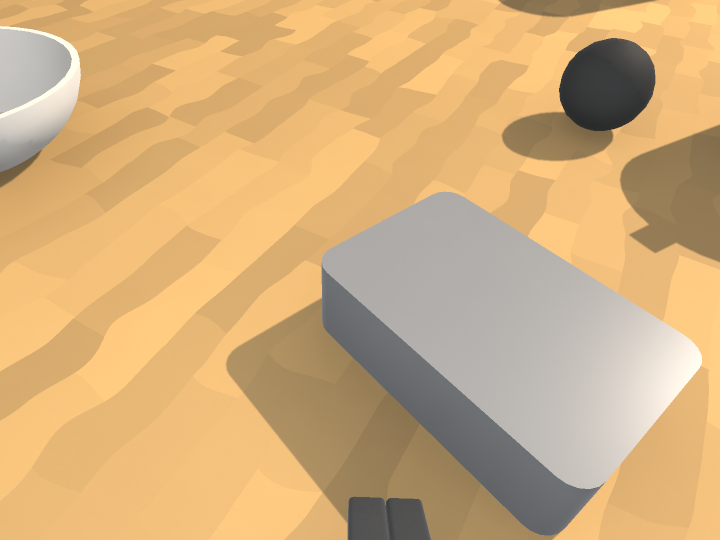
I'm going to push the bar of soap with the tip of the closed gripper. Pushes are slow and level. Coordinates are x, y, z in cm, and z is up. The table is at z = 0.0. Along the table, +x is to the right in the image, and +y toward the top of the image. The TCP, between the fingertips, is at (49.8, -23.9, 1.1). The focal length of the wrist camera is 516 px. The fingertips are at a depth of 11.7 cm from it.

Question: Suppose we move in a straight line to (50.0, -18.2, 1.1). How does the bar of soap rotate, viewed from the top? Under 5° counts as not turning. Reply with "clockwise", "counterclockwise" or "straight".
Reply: clockwise

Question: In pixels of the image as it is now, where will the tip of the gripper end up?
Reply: (384, 322)

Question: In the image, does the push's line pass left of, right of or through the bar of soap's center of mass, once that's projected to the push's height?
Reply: Left of it
